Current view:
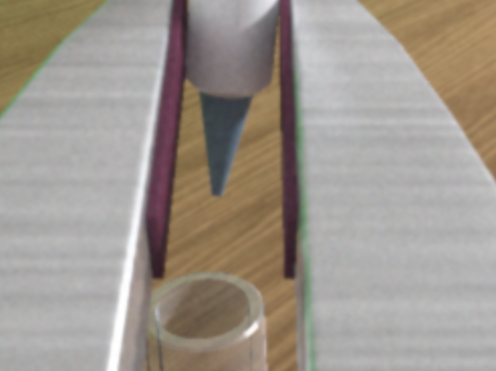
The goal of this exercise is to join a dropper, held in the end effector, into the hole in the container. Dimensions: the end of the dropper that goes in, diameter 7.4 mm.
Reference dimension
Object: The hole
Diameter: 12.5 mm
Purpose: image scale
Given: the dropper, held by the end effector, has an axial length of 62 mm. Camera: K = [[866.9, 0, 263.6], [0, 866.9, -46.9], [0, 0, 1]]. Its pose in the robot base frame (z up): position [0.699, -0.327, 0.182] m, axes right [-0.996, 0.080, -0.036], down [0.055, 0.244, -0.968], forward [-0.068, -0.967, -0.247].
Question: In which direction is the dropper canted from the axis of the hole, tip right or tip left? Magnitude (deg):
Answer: left, 8°

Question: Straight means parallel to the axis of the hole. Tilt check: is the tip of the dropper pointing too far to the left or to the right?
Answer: left

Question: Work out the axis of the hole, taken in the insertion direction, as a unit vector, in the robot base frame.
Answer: [0.00, 0.00, -1.00]

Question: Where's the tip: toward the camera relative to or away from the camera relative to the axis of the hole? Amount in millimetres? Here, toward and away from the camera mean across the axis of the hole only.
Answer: away, 1 mm

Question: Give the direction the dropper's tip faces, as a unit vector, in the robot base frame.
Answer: [0.13, -0.01, -0.99]

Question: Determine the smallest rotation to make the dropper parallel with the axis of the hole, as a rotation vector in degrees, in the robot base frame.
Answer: [0, 8, 0]

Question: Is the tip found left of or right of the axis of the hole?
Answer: right

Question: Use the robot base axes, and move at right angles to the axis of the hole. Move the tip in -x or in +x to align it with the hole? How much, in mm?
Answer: +x, 3 mm

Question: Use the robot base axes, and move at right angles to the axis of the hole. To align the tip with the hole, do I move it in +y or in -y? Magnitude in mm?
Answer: +y, 1 mm
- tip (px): (217, 193)
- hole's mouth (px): (202, 307)
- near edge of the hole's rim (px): (203, 338)
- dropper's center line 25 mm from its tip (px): (233, 11)
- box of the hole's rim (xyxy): [155, 278, 249, 339]
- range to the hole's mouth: 12.5 cm
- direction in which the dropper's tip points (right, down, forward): [-0.10, 0.97, 0.24]
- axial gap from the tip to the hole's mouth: 16 mm
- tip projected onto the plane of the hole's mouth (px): (222, 299)
